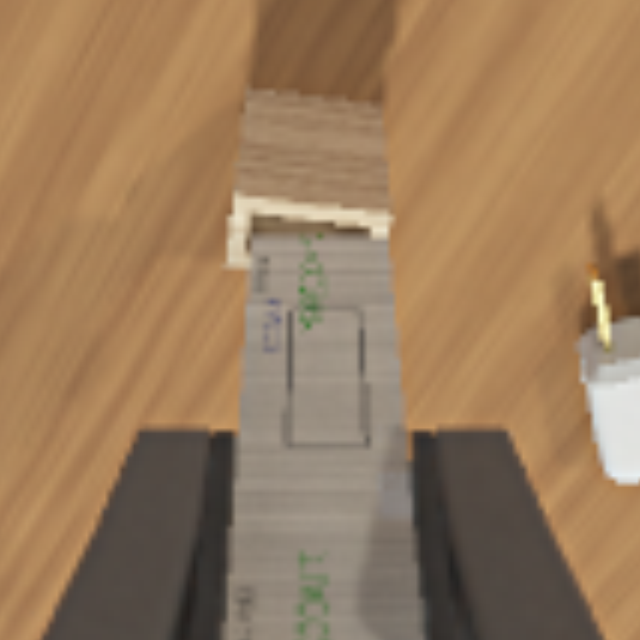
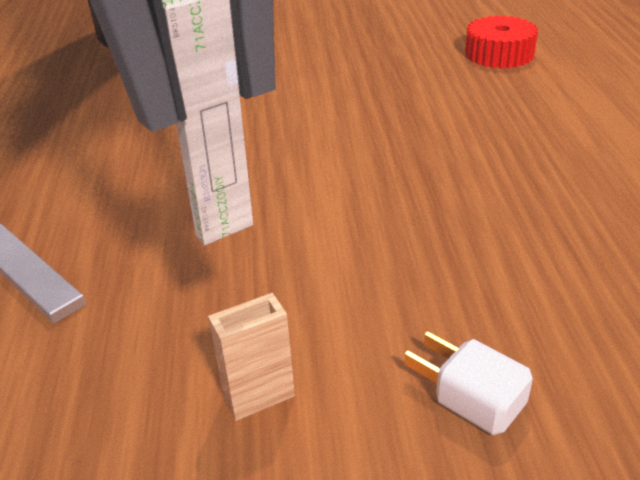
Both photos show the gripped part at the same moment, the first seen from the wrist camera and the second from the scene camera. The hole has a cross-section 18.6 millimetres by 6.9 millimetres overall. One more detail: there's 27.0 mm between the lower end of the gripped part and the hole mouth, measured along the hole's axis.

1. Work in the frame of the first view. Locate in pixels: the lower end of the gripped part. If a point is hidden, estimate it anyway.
[319, 253]
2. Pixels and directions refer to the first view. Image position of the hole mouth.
[308, 240]
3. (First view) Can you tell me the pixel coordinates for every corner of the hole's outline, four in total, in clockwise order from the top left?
[249, 212], [372, 227], [365, 267], [244, 252]
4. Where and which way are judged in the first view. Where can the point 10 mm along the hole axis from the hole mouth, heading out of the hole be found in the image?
[307, 271]
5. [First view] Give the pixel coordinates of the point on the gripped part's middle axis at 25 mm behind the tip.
[320, 355]
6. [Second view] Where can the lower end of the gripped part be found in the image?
[225, 232]
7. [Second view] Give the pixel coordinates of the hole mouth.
[247, 315]
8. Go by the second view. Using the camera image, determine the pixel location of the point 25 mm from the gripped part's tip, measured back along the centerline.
[216, 168]
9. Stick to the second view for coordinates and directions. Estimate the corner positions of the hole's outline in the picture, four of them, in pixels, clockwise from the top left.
[218, 318], [268, 299], [276, 311], [225, 331]
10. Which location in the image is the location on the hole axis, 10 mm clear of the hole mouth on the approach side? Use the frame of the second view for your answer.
[244, 293]
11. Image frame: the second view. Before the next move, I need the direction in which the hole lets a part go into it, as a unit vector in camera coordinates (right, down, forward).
[0.04, 0.78, 0.62]
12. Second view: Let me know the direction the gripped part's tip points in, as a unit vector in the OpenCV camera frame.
[0.03, 0.78, 0.63]
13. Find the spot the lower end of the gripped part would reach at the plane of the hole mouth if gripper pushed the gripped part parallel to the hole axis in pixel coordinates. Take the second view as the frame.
[234, 293]
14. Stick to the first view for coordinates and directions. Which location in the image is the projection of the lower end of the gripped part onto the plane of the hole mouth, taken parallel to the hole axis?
[320, 167]
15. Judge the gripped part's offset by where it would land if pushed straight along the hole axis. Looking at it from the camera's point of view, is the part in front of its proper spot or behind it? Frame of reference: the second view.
behind
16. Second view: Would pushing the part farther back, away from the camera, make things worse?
Yes
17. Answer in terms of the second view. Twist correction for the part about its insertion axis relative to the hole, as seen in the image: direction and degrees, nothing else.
clockwise 8°
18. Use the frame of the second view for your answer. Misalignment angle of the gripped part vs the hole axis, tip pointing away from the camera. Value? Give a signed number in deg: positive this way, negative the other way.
1
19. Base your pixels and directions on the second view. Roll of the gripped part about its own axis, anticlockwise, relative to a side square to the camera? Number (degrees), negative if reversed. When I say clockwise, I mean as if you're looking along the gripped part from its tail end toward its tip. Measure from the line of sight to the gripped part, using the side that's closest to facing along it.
24
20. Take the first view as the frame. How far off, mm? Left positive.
-1.7 mm
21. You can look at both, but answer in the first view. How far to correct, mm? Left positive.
1.7 mm
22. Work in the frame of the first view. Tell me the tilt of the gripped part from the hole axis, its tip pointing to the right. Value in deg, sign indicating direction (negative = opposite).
0
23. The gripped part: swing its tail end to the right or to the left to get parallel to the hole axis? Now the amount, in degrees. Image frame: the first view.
0°
